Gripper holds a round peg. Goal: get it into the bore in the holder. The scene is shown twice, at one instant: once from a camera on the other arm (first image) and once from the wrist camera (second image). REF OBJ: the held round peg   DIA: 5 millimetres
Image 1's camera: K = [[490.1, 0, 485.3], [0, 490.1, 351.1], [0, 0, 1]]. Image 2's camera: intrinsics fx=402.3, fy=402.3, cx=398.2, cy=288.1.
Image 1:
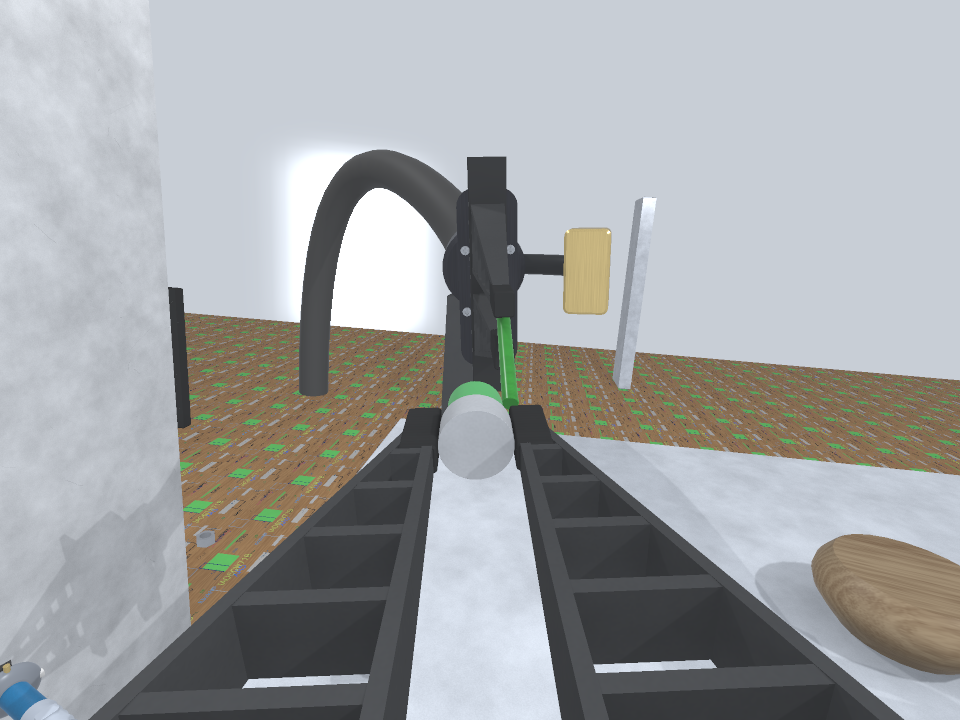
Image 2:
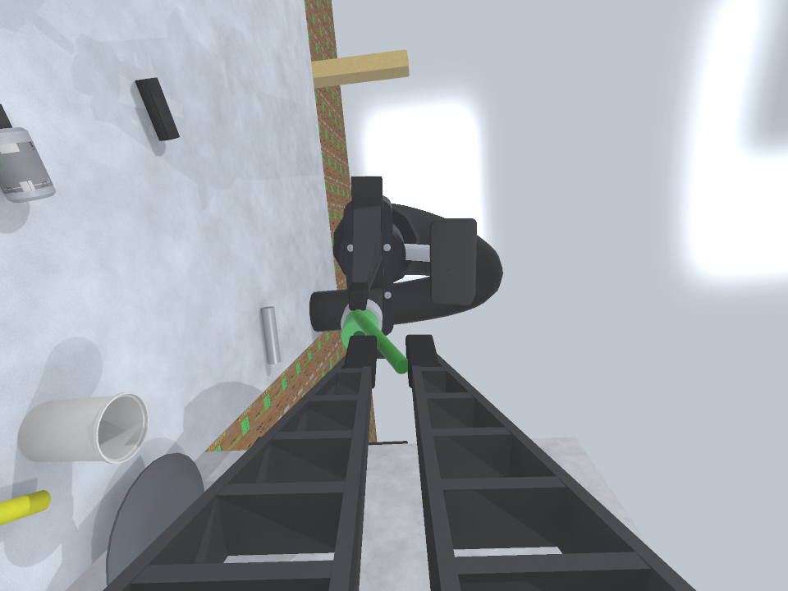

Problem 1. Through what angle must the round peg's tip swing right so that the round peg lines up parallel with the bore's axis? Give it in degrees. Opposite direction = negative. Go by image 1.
3
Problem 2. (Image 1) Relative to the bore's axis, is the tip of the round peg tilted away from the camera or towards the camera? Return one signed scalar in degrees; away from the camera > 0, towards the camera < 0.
20
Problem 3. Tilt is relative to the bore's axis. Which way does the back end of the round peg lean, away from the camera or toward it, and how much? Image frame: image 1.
Toward the camera, 20 degrees.
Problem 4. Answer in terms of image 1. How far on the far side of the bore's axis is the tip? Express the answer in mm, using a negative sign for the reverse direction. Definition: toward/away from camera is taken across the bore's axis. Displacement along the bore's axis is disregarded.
1
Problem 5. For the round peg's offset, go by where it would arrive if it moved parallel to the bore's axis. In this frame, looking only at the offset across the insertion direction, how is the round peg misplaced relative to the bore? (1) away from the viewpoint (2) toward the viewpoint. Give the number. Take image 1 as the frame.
1
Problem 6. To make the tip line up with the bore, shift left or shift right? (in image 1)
left
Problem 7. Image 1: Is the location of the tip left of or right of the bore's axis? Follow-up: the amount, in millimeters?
10 mm right
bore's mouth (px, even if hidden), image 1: [475, 406]
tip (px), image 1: [510, 403]
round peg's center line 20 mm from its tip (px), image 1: [506, 361]
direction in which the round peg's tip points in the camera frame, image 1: [0.02, 0.60, -0.80]
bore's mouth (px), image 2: [359, 336]
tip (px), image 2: [357, 314]
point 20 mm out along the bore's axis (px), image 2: [355, 357]
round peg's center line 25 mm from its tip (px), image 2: [376, 336]
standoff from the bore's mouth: 2 mm
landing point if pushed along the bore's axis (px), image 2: [357, 313]
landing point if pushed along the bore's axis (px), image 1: [510, 406]
